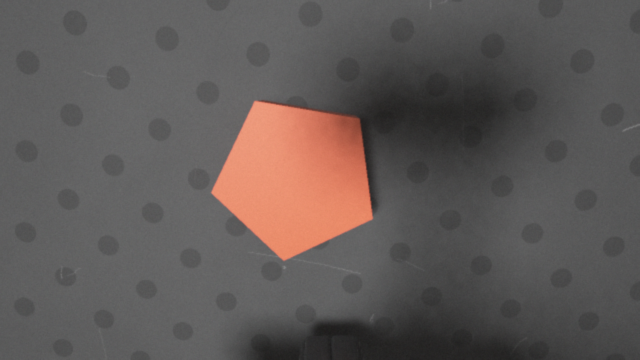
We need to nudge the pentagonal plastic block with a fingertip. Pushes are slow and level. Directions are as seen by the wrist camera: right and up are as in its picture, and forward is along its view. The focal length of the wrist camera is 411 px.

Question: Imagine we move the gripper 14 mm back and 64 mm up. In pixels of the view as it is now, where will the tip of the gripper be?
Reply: (332, 189)

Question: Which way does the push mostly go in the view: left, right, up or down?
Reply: up

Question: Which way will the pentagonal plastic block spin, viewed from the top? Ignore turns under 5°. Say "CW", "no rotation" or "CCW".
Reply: CCW
